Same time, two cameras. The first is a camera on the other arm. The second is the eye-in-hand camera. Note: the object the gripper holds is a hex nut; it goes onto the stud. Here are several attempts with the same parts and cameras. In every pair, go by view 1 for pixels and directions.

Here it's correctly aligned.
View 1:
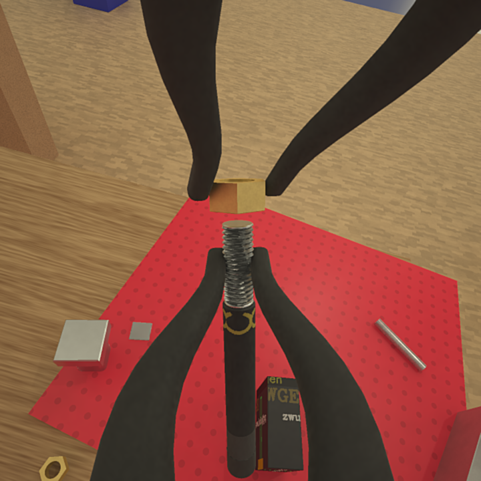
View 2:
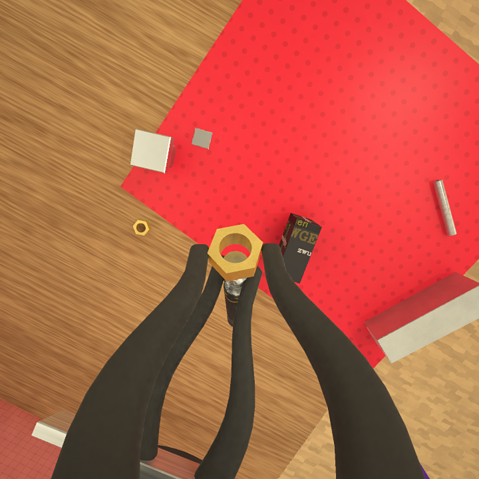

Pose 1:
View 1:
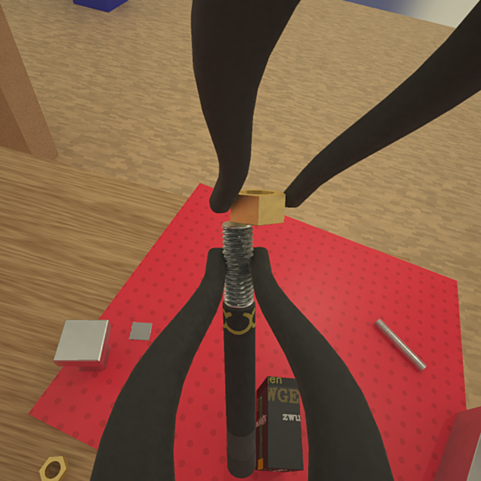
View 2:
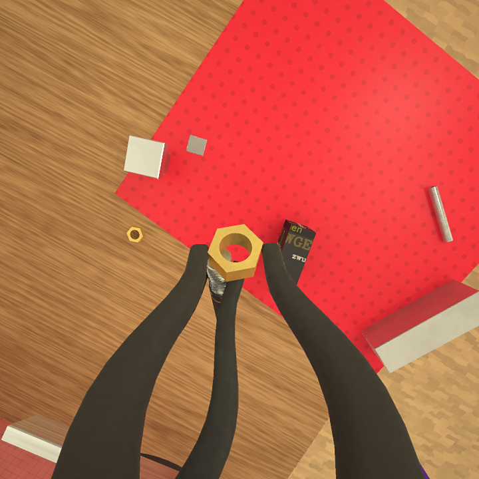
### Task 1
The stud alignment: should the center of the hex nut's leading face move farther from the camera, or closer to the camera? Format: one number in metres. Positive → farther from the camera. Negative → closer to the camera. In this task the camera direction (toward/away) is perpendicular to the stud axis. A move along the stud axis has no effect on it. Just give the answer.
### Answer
-0.0019

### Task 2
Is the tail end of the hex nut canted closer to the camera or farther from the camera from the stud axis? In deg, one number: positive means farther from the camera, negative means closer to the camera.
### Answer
0
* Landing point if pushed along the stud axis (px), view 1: (256, 221)
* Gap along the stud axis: 0.0009 m

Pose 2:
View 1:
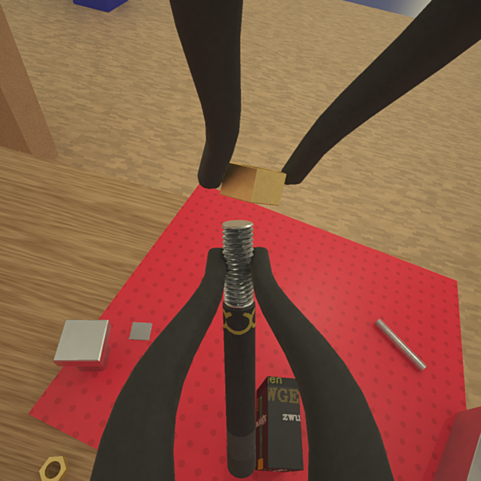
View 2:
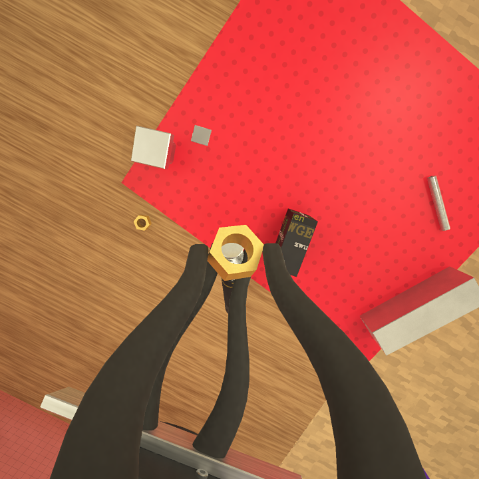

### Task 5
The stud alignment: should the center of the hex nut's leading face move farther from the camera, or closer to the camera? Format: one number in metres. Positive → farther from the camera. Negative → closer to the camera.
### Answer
0.0088

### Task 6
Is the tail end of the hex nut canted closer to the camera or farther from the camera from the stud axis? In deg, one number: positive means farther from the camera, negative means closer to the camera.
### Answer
0
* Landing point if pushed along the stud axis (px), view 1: (249, 228)
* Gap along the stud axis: 0.0106 m

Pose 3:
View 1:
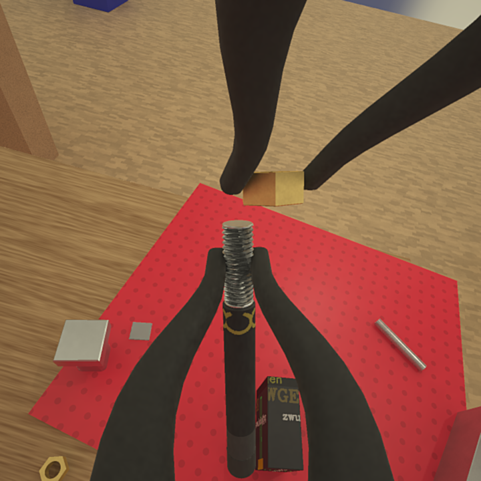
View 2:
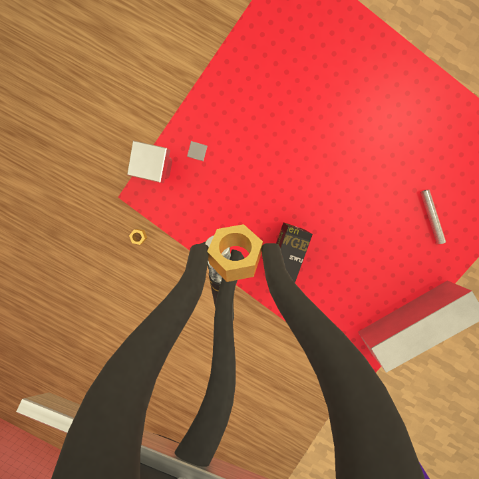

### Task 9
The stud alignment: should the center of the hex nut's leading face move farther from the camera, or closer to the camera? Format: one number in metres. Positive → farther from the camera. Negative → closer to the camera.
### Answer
0.0077

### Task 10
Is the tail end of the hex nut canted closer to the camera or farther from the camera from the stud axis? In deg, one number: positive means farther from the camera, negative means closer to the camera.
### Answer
2
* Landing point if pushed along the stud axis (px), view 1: (271, 227)
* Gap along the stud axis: 0.0087 m

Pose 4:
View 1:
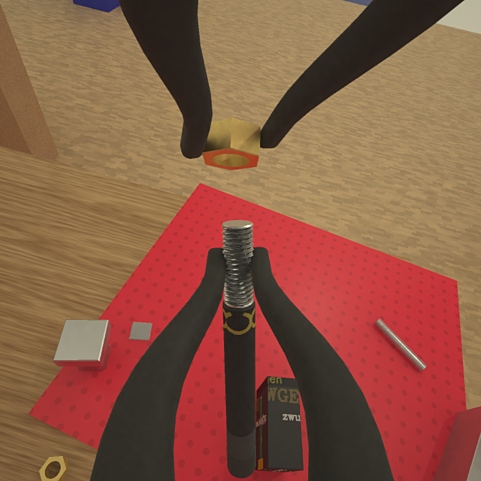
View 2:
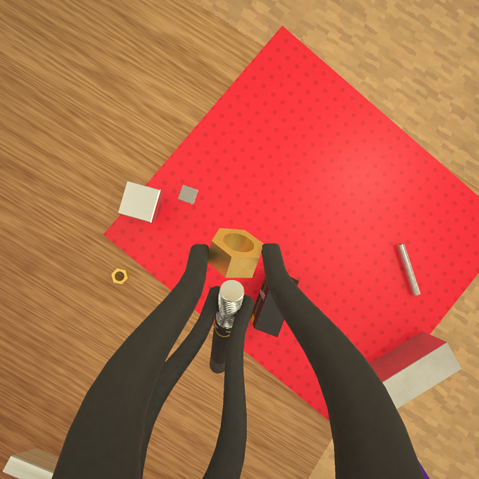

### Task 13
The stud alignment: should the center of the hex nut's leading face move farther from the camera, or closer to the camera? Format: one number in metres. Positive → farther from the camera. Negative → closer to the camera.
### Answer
0.0002

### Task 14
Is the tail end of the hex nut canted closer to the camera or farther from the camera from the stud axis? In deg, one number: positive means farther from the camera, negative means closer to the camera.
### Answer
21
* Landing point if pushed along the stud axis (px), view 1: (232, 223)
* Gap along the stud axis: 0.0225 m
